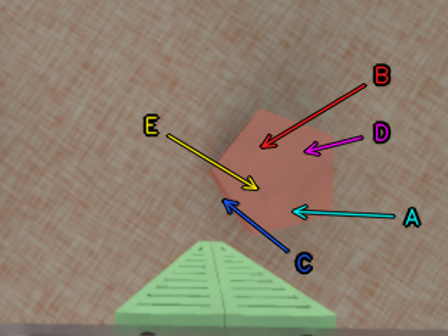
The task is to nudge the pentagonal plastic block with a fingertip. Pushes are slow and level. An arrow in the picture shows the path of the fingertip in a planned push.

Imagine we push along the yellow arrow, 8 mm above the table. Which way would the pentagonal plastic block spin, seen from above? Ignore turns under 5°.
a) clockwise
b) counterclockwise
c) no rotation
b
